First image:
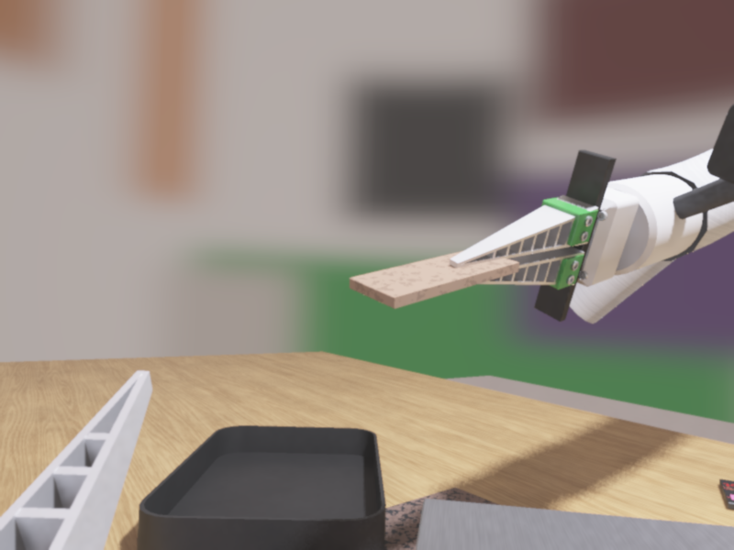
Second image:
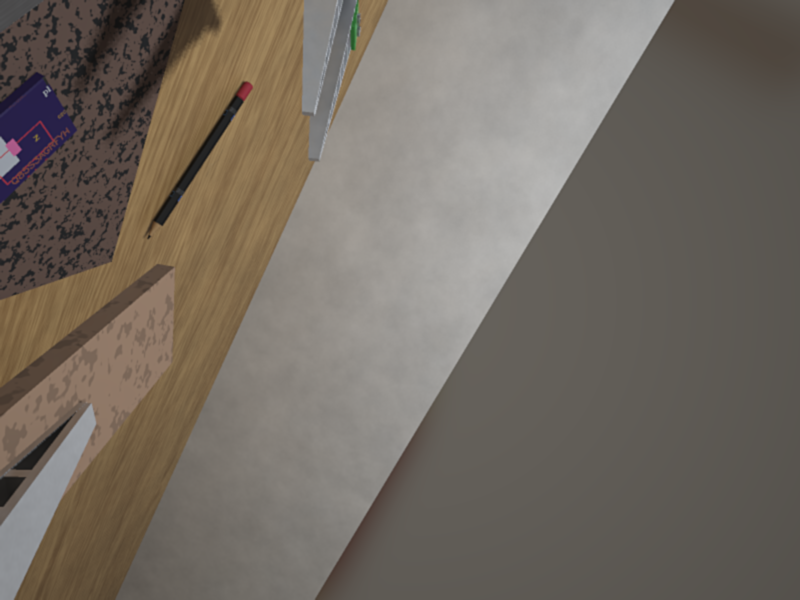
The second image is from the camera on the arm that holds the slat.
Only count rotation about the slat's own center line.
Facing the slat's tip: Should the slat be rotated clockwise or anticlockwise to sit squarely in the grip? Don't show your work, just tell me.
clockwise

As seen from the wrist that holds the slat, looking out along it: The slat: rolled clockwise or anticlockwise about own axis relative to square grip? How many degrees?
clockwise, 9 degrees

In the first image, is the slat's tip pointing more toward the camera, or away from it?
toward

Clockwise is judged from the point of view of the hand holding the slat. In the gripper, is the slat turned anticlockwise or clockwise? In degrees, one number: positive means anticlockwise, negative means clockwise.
-9
